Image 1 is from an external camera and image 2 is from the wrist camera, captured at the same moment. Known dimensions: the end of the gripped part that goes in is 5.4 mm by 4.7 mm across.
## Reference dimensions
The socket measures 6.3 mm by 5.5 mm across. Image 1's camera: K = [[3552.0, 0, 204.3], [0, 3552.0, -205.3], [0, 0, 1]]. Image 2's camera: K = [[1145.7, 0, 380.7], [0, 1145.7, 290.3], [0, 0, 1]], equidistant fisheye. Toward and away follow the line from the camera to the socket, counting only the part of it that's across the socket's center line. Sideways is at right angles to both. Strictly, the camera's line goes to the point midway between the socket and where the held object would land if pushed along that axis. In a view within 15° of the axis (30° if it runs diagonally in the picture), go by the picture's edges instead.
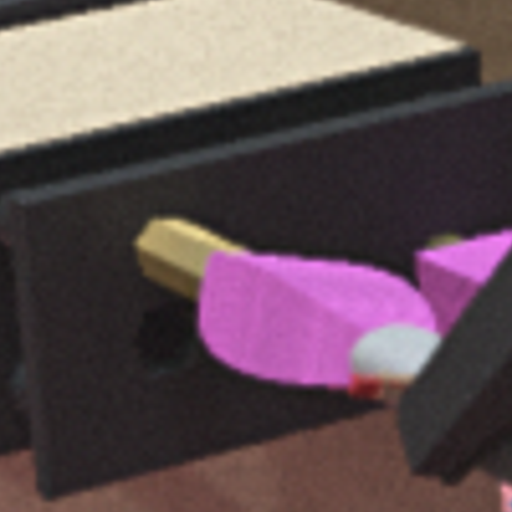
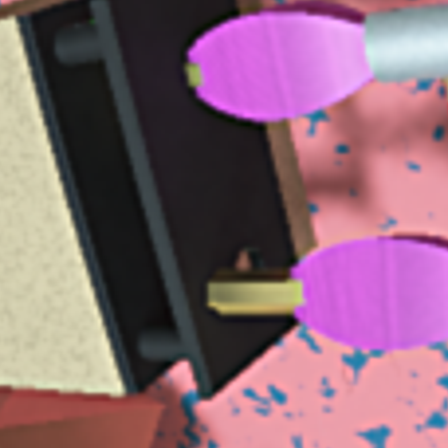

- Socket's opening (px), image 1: (166, 338)
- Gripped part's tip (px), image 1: (162, 247)
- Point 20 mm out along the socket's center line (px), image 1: (281, 400)
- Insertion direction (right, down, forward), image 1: [-0.46, -0.11, 0.88]
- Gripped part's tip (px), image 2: (218, 290)
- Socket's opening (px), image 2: (251, 269)
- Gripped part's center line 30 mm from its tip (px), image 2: (426, 291)
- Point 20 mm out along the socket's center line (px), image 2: (380, 267)
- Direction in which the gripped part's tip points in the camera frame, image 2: [-0.87, 0.00, 0.49]
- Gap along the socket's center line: 0.2 mm
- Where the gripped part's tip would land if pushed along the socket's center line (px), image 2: (217, 290)
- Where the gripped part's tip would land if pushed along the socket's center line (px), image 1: (161, 246)
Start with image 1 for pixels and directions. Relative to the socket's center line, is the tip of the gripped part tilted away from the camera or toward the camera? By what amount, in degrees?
0 degrees
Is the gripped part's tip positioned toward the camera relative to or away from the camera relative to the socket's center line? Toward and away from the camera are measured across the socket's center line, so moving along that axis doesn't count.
Toward
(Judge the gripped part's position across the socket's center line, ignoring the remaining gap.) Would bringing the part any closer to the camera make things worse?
Yes
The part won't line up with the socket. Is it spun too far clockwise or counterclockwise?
It's spun 18° too far clockwise.
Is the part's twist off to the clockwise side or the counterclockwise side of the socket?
clockwise
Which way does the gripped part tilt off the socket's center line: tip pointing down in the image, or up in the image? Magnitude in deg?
0 degrees
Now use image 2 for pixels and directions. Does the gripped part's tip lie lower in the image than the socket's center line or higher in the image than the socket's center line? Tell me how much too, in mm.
Lower, 2.9 mm
